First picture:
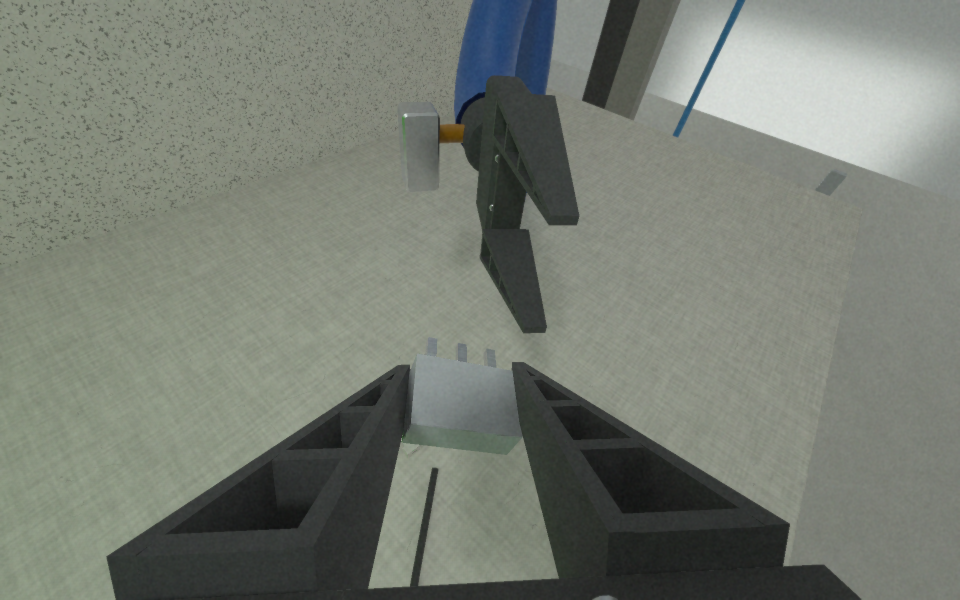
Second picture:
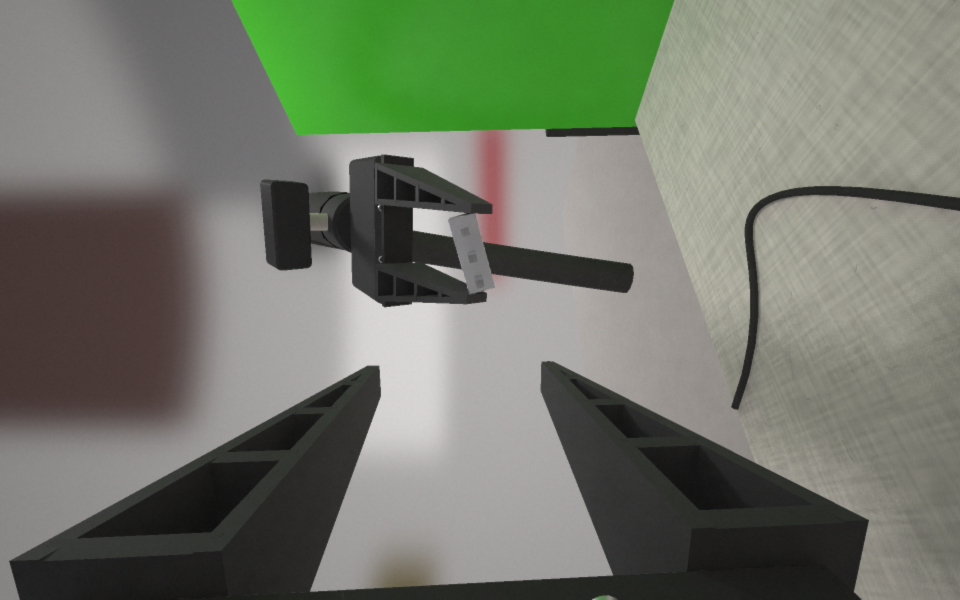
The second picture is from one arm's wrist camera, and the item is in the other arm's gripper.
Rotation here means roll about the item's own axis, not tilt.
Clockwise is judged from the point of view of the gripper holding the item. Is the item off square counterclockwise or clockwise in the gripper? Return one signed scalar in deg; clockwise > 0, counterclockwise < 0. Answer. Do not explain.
+19
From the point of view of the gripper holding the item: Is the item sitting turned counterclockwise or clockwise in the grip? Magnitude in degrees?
19° clockwise
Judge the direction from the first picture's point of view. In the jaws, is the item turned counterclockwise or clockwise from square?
clockwise
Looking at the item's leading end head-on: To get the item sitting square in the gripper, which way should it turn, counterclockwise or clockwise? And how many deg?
19° clockwise
